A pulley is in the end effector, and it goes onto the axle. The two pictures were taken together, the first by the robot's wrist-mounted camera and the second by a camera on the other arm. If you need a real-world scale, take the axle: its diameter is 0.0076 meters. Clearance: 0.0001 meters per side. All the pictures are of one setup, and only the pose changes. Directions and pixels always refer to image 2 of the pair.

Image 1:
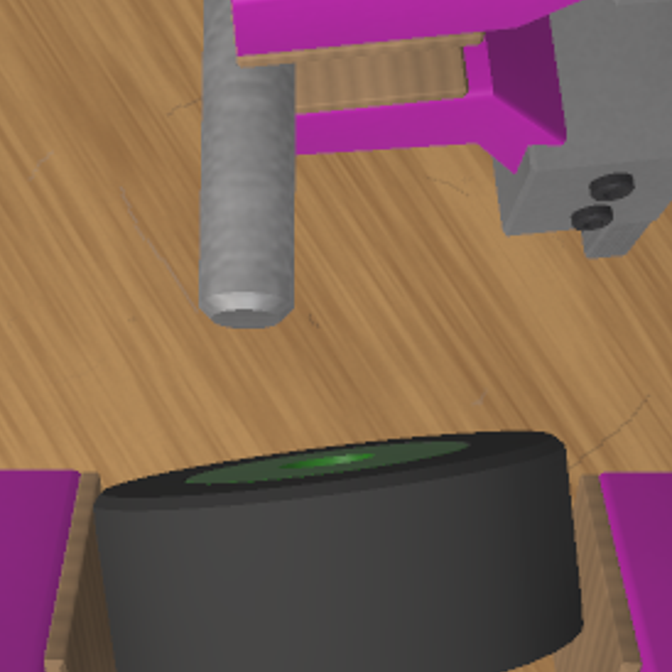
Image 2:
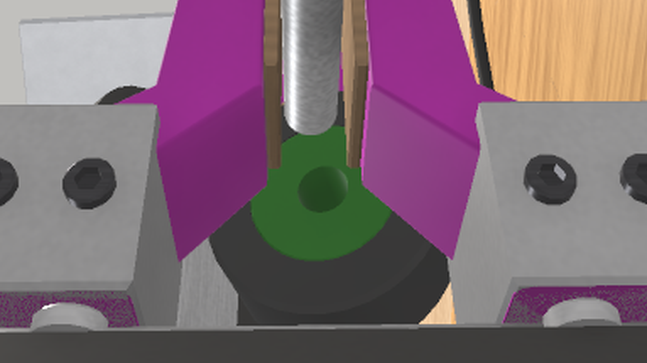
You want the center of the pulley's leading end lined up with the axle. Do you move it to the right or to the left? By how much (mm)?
Left, 2.1 mm
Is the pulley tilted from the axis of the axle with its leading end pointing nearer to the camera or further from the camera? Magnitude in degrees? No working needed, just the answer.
Further, 7°
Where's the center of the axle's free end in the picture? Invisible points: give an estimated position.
(310, 114)
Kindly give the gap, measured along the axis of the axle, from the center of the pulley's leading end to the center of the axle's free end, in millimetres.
11.0 mm

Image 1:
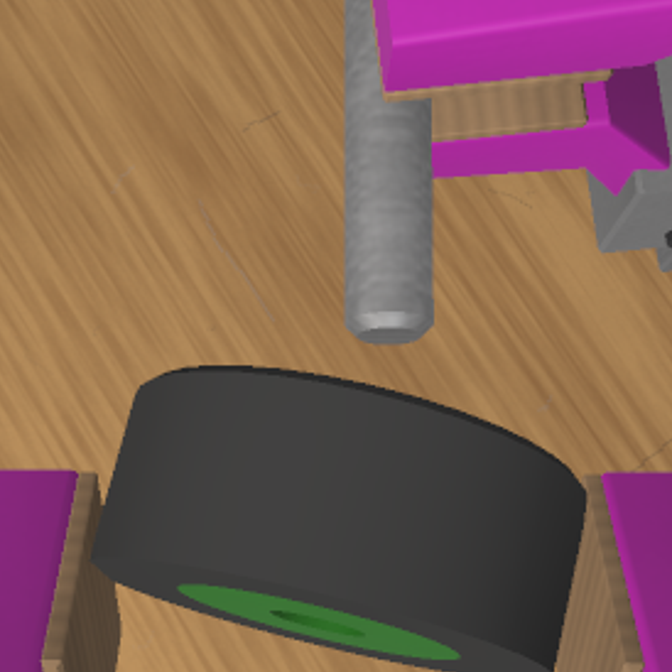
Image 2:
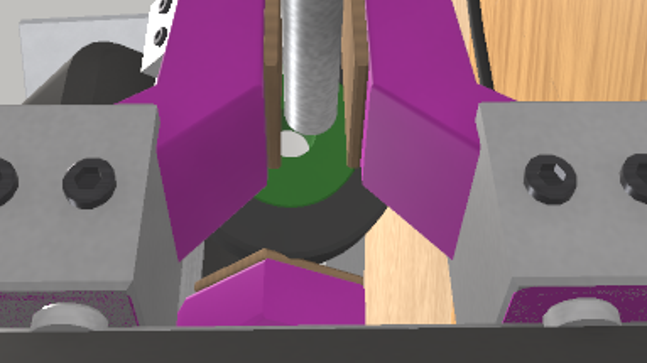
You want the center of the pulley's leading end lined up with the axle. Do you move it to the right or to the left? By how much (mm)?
Right, 3.0 mm
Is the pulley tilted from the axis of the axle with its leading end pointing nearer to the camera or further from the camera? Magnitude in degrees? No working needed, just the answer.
Nearer, 13°
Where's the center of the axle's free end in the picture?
(310, 114)
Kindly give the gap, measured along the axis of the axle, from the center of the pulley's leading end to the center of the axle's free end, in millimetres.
10.3 mm

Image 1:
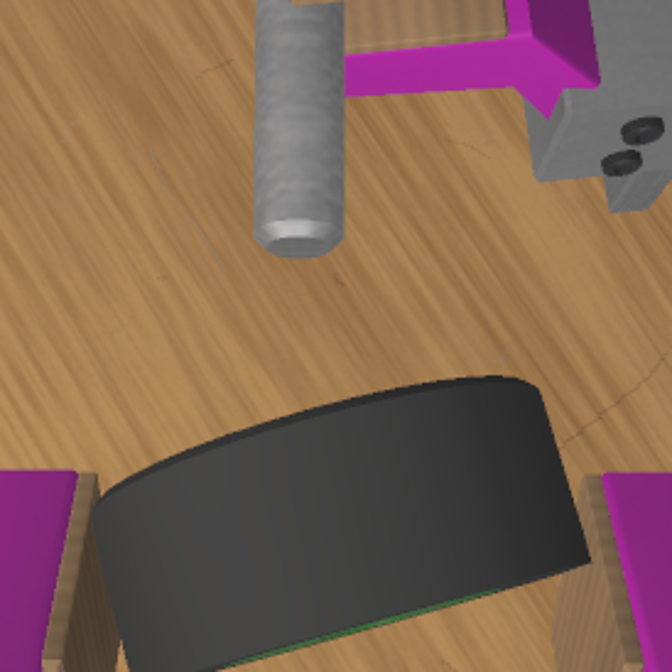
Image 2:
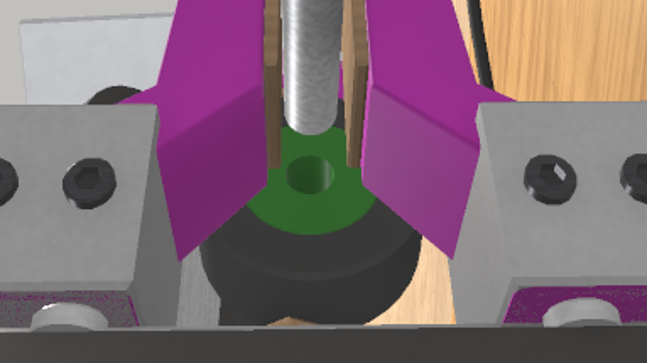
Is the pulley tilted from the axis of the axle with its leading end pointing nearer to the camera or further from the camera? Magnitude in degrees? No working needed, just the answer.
Further, 16°
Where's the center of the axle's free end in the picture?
(310, 114)
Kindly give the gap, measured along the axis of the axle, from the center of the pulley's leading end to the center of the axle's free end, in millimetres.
17.1 mm

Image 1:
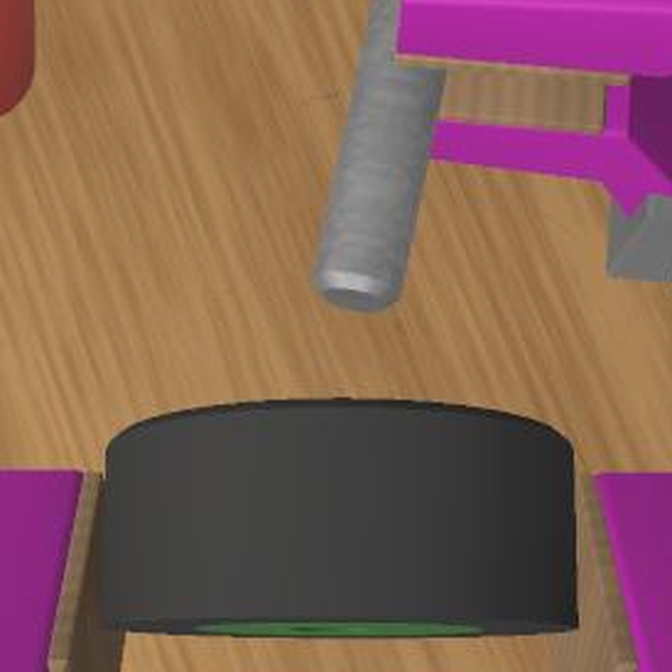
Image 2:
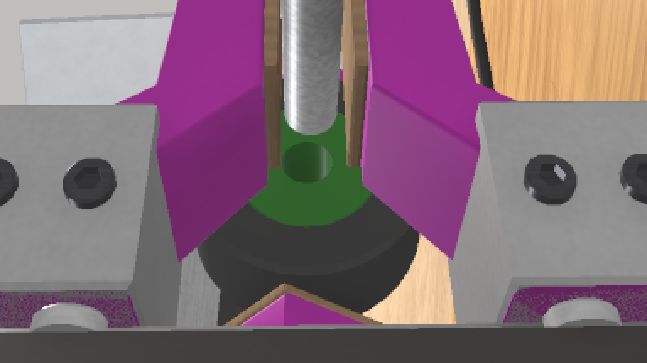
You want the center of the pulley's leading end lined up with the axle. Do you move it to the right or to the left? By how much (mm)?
Right, 0.5 mm
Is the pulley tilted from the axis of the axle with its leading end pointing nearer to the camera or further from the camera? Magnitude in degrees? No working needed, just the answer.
Further, 12°
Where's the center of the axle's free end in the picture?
(310, 114)
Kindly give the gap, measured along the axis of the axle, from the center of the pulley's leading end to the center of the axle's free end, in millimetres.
12.5 mm
